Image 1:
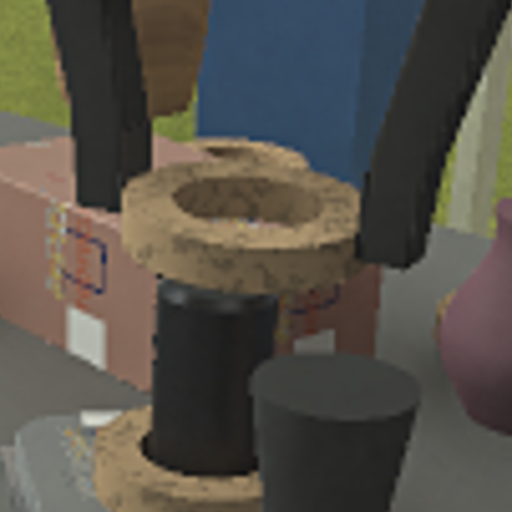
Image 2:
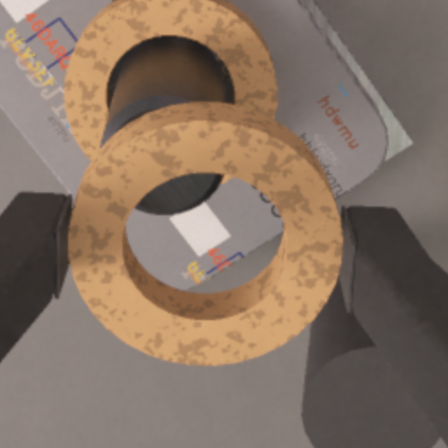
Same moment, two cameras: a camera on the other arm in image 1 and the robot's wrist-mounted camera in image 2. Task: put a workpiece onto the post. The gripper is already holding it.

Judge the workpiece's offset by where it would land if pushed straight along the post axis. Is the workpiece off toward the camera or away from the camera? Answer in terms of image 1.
toward the camera

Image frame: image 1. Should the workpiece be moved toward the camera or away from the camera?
away from the camera

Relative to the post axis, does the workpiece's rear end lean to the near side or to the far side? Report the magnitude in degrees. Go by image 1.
near side, 2 degrees

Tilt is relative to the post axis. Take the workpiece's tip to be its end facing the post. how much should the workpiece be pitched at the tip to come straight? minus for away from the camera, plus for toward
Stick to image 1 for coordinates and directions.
+2°

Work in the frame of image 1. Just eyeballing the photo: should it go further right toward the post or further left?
It should go further left.

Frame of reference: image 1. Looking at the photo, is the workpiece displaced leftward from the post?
No

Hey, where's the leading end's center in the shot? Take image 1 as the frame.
[246, 246]

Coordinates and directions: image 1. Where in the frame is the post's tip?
[219, 280]

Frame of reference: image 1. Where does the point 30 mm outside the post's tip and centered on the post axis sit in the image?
[229, 111]

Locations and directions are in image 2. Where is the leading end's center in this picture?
[204, 223]

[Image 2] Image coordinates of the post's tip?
[163, 160]

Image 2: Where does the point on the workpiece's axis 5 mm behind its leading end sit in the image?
[205, 238]

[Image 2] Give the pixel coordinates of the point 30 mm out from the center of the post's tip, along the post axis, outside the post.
[153, 242]

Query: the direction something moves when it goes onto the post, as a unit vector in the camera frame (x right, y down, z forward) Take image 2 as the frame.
[0.03, -0.27, 0.96]

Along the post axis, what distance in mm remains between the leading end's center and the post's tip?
9.7 mm

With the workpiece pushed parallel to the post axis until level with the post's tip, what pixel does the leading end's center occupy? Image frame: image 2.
[205, 198]

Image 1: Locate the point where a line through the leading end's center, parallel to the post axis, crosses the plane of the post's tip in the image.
[242, 300]

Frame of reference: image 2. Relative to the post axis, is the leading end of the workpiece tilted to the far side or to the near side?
near side

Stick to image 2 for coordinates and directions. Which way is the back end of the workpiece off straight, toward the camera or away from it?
Away from the camera, by 2°.
